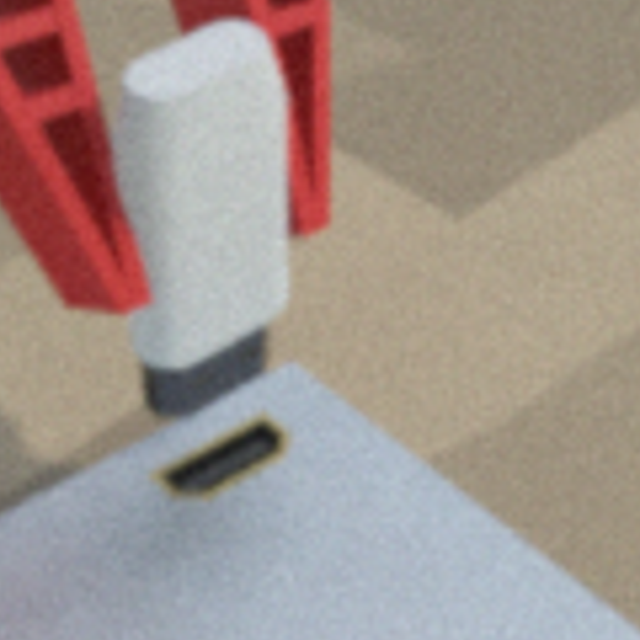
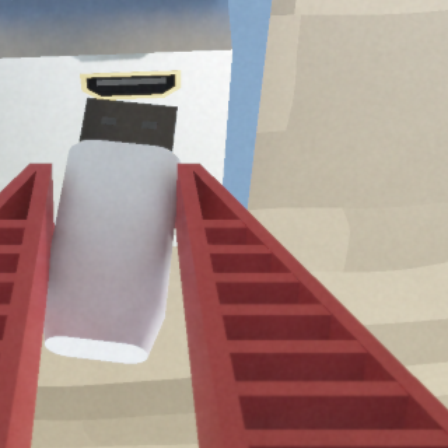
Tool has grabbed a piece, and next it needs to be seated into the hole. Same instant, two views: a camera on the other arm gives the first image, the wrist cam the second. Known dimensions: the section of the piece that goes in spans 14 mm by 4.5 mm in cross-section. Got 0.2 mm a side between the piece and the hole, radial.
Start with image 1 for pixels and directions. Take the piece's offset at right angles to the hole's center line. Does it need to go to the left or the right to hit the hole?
right

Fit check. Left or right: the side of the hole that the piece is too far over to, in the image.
Left

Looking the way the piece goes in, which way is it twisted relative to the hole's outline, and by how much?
Clockwise, 3°

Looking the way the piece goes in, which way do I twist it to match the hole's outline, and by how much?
Counterclockwise, 3°

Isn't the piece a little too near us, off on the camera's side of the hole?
No

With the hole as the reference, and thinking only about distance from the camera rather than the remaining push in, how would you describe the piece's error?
Further from the camera than the target

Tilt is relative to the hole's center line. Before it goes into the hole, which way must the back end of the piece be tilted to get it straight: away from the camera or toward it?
The back end must be tilted 5° away from the camera.

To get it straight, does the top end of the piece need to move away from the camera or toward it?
Away

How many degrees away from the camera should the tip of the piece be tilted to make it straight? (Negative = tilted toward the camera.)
-5°

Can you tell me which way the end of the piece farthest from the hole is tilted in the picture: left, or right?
Left
